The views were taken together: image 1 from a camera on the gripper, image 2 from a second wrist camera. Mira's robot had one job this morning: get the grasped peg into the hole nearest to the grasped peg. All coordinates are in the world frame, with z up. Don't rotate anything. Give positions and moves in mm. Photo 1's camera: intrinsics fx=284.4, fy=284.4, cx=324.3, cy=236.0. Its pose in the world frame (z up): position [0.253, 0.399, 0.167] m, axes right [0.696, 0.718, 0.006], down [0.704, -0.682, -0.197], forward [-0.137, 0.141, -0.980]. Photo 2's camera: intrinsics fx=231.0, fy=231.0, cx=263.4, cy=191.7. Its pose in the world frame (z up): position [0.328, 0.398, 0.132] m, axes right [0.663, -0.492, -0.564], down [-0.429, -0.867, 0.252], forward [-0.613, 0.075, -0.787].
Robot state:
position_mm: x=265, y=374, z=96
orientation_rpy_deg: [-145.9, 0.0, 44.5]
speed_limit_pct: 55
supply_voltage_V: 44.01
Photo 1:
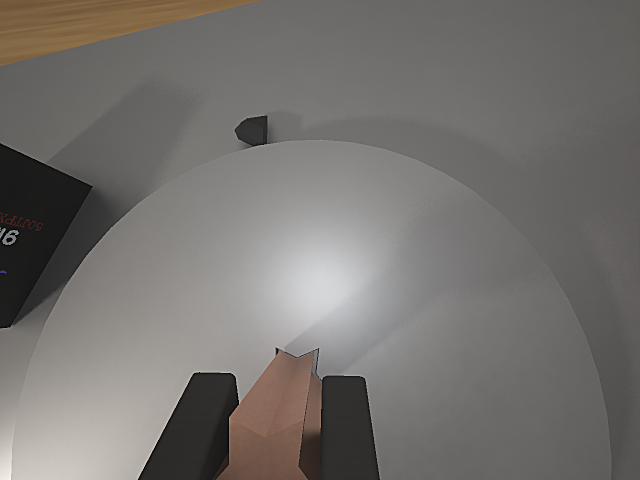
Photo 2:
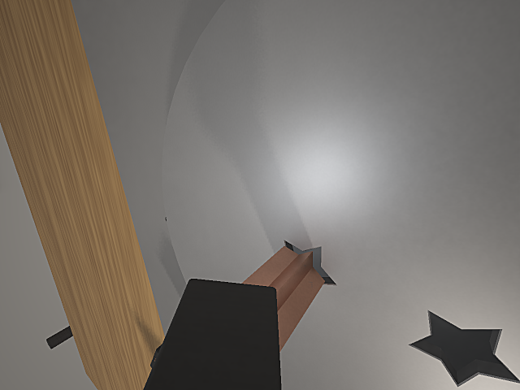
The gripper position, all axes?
x=265, y=374, z=96
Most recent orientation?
[-145.9, 0.0, 44.5]
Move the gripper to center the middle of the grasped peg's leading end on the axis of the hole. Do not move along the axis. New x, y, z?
x=266, y=373, z=96
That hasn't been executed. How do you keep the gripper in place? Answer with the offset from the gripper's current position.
x=0, y=0, z=0
